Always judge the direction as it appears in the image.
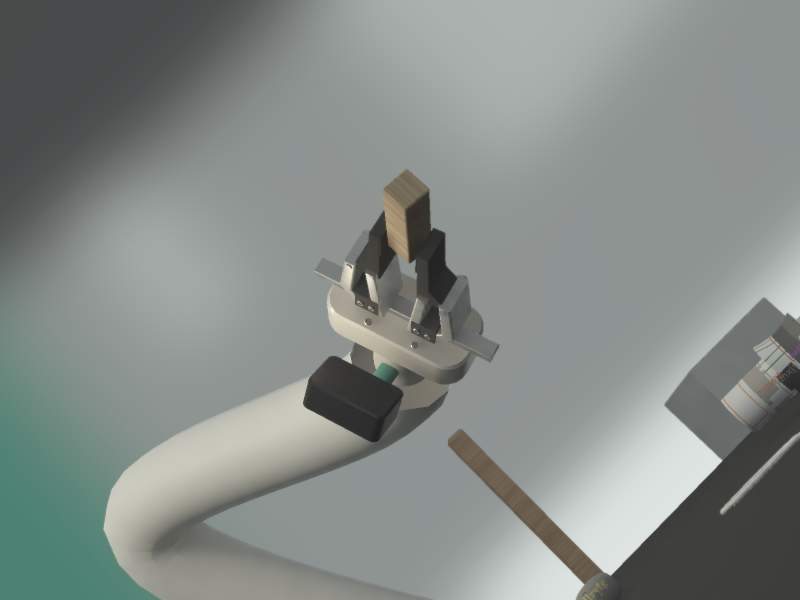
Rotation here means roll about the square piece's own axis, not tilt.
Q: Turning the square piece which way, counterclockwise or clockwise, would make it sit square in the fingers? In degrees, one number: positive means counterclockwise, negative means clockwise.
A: +18
